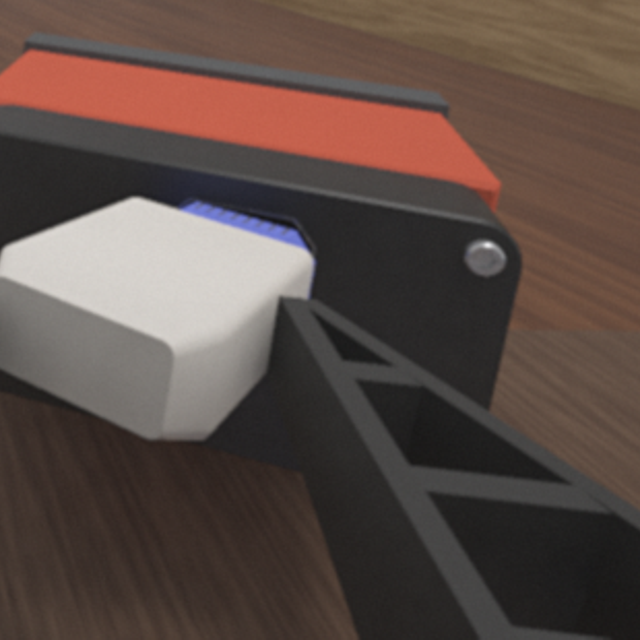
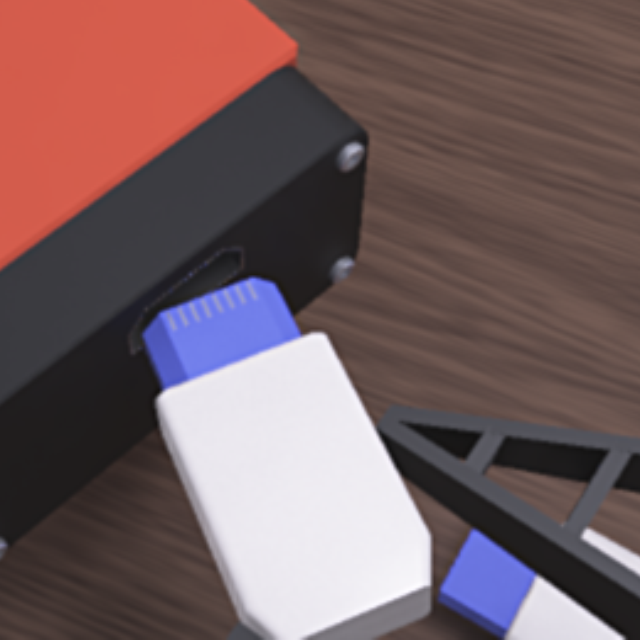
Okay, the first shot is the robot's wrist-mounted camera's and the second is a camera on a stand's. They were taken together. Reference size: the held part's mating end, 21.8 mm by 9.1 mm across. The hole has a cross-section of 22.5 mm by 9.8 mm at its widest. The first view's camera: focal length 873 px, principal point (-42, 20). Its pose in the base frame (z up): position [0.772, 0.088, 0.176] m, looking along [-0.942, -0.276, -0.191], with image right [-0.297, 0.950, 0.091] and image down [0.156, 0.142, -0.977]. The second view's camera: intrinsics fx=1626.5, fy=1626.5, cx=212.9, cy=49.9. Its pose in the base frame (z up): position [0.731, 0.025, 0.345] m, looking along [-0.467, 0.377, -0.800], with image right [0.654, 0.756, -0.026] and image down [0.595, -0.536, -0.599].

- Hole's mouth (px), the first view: (236, 239)
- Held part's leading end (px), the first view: (240, 244)
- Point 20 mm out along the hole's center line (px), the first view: (237, 296)
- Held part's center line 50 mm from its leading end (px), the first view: (91, 339)
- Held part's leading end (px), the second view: (208, 310)
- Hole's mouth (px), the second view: (186, 294)
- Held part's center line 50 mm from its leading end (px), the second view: (344, 599)
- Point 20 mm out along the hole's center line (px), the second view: (272, 383)
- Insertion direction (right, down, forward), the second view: [-0.65, -0.59, 0.47]
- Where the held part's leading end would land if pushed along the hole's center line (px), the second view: (188, 289)
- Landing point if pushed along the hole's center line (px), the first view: (240, 232)
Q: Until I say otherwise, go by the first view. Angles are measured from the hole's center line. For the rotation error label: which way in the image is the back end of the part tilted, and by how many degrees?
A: Left, 18°
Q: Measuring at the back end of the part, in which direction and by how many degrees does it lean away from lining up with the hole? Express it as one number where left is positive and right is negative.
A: +18°
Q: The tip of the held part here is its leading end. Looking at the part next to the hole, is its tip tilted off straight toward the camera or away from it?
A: Its tip is tilted off away from the camera.
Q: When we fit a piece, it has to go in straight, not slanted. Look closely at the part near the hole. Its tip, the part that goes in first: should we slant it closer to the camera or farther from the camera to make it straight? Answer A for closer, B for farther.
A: A
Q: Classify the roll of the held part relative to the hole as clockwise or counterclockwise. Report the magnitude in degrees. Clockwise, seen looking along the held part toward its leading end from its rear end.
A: 0°
